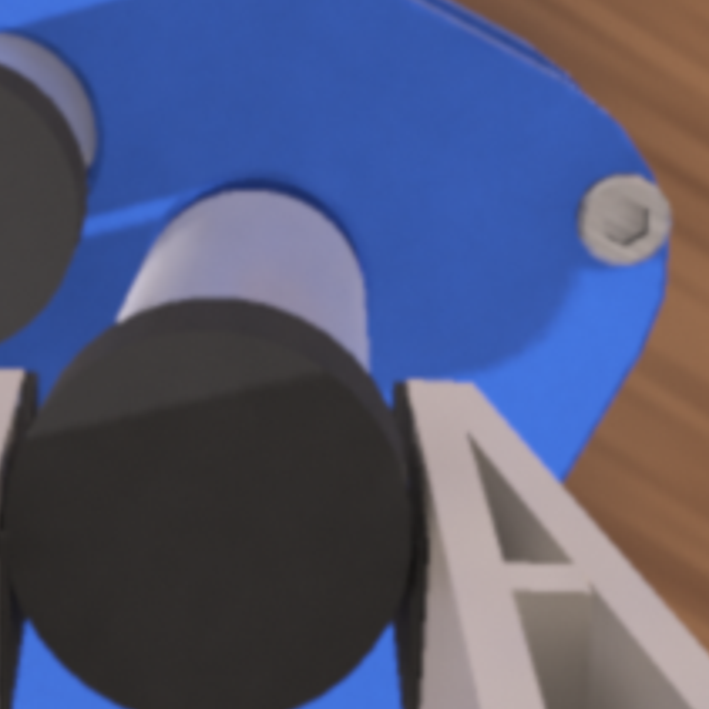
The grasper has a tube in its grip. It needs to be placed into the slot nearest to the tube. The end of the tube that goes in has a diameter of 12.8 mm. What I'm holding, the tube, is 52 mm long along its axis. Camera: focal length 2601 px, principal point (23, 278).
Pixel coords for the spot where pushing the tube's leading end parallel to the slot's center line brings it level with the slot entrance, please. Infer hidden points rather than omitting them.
(252, 253)

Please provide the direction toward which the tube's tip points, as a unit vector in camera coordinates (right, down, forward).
[0.12, -0.16, 0.98]

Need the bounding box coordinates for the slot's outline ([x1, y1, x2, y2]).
[150, 180, 361, 387]

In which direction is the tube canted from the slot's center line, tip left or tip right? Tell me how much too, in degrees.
Right, 2°

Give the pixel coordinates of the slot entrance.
(255, 284)

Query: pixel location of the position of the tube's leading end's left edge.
(150, 297)

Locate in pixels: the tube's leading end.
(251, 299)

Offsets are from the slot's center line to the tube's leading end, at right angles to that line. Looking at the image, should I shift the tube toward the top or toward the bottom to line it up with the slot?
Shift it toward the bottom of the image.

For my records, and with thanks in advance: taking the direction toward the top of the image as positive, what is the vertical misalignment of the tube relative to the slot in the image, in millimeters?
+2 mm

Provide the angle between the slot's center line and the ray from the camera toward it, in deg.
11°

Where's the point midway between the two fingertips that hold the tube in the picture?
(212, 461)

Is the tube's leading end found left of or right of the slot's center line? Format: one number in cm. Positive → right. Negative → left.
0.0

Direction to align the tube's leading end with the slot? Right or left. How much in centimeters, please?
0.0 cm

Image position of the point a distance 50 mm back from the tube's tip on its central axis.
(207, 521)

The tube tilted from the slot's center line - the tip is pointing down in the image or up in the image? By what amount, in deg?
Down, 1°

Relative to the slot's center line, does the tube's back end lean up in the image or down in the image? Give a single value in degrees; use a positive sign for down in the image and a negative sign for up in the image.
-1
